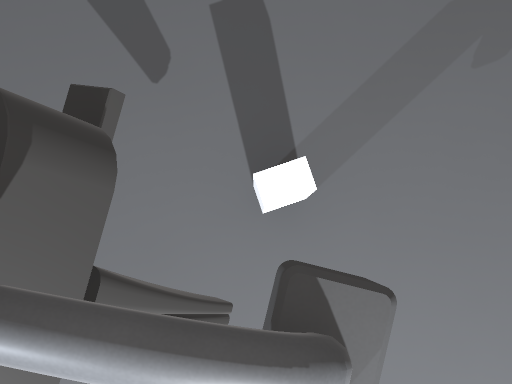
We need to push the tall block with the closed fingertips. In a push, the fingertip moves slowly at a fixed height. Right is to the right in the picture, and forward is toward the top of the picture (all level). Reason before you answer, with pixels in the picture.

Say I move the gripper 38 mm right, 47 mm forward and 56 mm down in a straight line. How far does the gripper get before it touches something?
Path of the gripper's tip: (222, 311) to (305, 202)
Height above the table: 78 mm to 22 mm
After 60 mm, a finger hits the tall block at (264, 206).
Answer: About 60 mm
